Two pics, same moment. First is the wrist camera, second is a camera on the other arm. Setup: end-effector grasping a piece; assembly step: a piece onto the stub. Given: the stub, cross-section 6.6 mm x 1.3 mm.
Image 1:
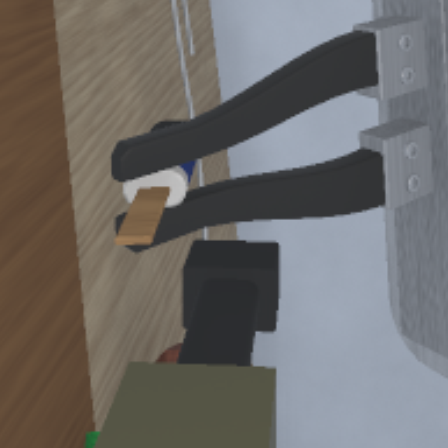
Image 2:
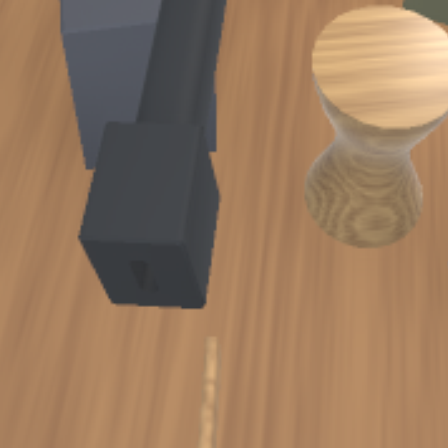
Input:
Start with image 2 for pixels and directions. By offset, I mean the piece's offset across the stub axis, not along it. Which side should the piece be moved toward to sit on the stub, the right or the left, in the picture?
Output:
right

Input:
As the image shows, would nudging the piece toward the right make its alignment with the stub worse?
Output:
No

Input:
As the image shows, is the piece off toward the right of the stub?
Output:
No

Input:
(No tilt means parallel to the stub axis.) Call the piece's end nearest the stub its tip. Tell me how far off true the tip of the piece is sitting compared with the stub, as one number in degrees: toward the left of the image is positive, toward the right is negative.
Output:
4°

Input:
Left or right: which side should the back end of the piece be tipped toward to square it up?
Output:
Left

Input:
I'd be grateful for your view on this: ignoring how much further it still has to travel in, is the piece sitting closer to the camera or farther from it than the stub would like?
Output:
closer

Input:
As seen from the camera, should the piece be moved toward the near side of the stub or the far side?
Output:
far
